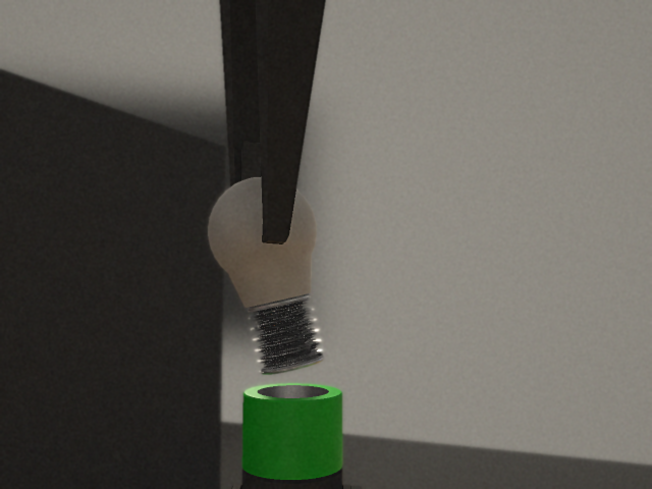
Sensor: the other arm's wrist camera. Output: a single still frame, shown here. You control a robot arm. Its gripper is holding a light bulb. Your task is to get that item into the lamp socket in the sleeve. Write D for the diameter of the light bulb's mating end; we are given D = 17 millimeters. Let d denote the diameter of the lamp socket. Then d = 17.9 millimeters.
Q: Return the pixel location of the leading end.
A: (292, 367)
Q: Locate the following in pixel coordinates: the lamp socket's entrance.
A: (293, 391)
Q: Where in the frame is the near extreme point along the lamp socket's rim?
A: (292, 398)
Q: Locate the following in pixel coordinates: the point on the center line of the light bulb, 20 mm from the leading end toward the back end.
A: (275, 288)
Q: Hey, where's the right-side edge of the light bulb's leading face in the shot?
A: (323, 359)
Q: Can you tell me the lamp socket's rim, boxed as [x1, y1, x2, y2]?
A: [256, 385, 328, 398]
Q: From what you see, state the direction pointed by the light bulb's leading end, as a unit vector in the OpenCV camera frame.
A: [0.22, 0.97, -0.05]
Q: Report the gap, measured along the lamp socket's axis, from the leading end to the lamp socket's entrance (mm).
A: 6.1
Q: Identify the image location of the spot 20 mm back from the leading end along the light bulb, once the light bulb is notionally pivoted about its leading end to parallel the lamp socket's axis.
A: (293, 286)
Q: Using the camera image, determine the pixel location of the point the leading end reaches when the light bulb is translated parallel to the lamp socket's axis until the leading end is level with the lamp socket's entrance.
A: (292, 391)
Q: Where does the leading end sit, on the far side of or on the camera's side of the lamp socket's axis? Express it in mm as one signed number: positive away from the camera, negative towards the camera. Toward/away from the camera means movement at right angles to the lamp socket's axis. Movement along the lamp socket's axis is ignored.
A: -0.3
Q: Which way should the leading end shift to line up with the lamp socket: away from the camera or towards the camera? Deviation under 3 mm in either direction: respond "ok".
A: ok
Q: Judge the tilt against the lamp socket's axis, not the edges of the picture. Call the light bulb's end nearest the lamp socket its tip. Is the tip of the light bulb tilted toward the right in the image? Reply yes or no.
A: yes
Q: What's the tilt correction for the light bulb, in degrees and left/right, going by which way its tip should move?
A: 13° left
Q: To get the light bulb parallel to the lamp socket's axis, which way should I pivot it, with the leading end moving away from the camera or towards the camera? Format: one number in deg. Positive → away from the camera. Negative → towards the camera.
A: 2
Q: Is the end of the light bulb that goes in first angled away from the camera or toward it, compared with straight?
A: toward
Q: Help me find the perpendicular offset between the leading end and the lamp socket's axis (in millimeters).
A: 0.3
